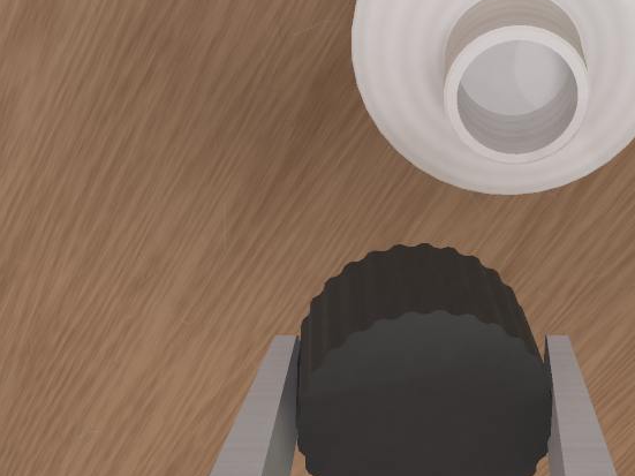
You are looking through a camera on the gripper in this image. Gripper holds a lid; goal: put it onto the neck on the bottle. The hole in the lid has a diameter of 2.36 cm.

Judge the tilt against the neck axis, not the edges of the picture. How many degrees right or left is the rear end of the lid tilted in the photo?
7° right.

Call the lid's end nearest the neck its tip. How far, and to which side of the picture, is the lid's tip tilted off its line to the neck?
7° to the left

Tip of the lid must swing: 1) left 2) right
2

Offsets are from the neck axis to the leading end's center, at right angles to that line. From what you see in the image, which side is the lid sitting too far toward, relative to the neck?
The left

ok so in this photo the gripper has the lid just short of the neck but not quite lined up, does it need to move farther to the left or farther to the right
farther to the right

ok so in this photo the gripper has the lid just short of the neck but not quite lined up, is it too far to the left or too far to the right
too far to the left

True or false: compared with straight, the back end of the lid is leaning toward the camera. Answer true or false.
true

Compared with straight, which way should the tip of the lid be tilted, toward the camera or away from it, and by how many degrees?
Toward the camera, 9°

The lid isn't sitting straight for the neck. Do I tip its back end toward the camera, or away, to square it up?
Away

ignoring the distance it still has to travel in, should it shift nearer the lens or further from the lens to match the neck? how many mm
nearer the lens, 13.0 mm

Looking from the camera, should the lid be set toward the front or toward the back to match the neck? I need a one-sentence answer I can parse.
It should be set toward the front.

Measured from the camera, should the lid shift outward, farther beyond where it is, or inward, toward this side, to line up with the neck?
Inward
